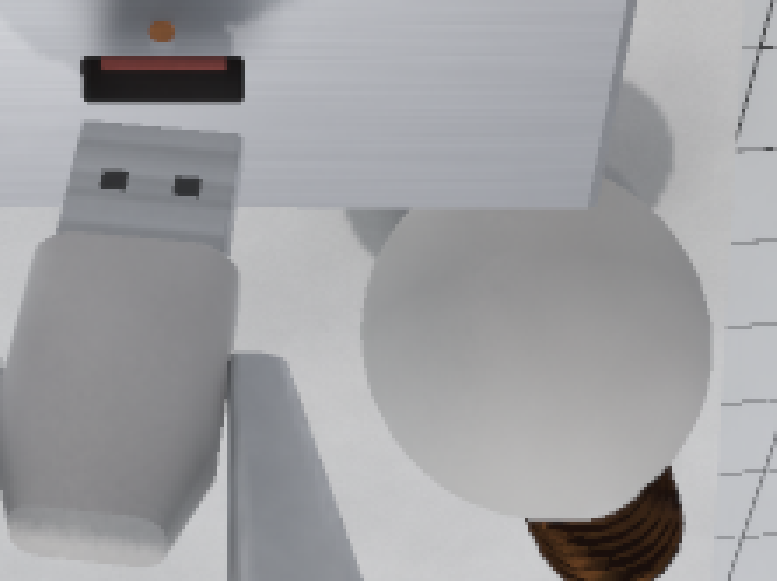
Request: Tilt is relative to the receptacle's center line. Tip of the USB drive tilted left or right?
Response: Right
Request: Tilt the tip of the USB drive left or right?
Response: Left
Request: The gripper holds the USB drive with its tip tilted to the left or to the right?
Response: The tip is tilted to the right.
